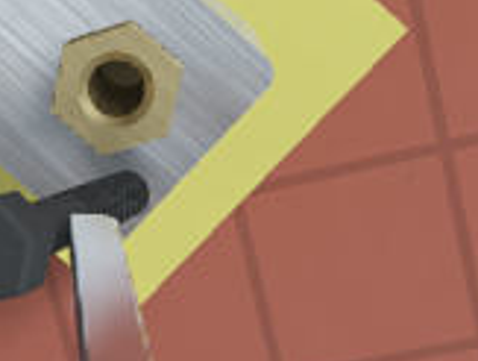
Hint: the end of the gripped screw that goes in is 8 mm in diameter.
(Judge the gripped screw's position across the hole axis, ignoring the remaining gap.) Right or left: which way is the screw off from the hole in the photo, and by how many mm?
Right, 2.3 mm

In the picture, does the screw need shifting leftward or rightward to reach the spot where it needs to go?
It needs shifting leftward.

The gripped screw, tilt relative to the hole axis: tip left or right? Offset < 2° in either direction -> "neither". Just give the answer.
Right

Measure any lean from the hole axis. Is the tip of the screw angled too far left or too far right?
Too far right

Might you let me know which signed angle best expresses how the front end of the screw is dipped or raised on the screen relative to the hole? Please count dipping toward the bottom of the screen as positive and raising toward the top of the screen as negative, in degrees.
+6°

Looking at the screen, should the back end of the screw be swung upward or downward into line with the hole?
downward

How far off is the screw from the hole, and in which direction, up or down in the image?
17.0 mm down

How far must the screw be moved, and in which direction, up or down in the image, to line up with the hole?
17.0 mm up
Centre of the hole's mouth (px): [115, 89]
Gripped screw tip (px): [127, 193]
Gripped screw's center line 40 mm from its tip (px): [29, 233]
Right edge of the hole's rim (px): [145, 90]
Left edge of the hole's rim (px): [86, 89]
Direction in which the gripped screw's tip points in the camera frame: [0.41, -0.11, 0.91]
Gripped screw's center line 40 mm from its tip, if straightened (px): [113, 269]
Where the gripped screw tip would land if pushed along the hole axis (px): [127, 191]
